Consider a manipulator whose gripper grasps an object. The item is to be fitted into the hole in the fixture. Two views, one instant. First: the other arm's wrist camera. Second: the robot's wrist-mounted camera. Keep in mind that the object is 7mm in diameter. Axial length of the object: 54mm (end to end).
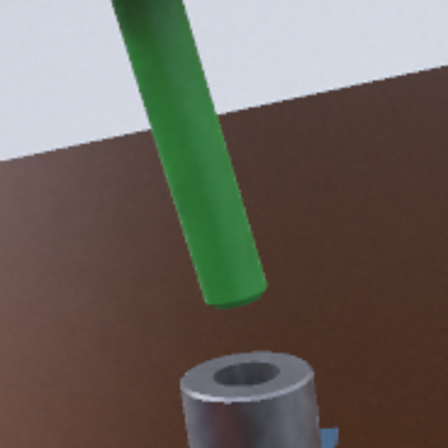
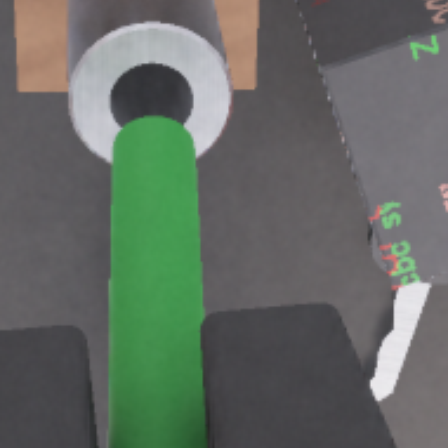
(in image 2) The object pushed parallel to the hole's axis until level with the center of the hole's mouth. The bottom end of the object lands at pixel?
(148, 100)
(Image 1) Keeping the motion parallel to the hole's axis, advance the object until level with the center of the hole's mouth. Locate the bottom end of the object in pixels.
(247, 373)
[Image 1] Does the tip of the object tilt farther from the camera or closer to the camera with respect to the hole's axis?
closer
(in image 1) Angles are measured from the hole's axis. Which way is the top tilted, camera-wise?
Away from the camera.
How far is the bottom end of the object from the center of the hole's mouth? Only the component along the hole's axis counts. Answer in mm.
9 mm
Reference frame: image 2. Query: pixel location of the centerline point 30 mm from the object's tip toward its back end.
(158, 400)
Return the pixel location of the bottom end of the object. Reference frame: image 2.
(153, 143)
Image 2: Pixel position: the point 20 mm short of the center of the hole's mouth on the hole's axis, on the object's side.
(164, 211)
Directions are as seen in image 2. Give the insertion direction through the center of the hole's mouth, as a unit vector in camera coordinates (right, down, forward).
[-0.10, -0.50, 0.86]
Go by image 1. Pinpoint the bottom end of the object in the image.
(238, 301)
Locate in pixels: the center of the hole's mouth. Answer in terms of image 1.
(246, 374)
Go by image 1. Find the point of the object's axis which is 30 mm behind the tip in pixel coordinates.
(154, 23)
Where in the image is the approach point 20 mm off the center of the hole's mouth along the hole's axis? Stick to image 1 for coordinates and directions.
(223, 199)
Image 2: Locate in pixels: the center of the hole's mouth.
(151, 101)
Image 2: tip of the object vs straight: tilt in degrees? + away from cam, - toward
-10°
